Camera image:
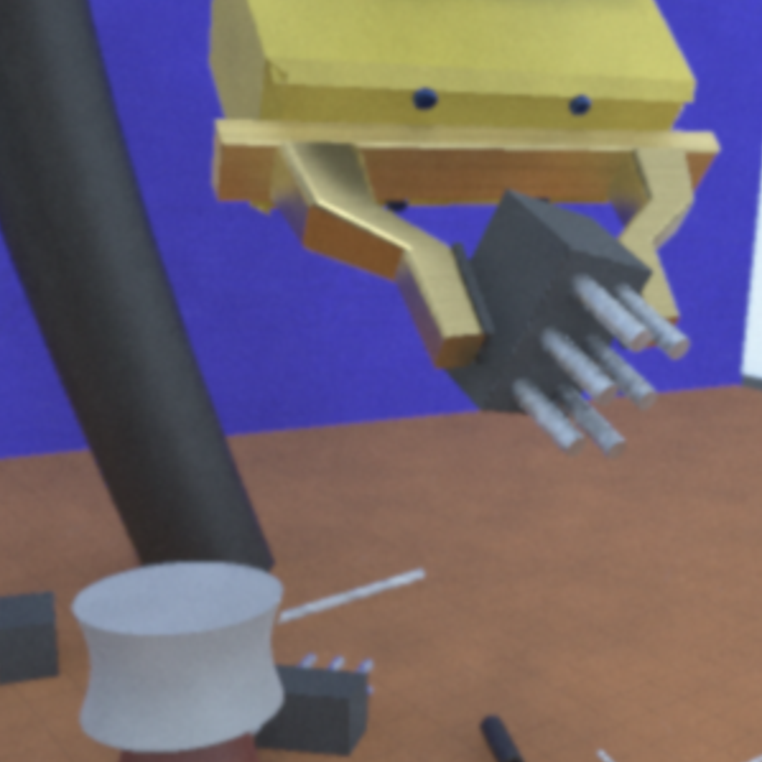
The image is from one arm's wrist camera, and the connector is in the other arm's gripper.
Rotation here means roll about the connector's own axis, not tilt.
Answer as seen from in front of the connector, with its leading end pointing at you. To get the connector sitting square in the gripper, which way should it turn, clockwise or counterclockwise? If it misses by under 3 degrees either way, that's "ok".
Counterclockwise

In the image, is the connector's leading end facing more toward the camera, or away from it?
Toward
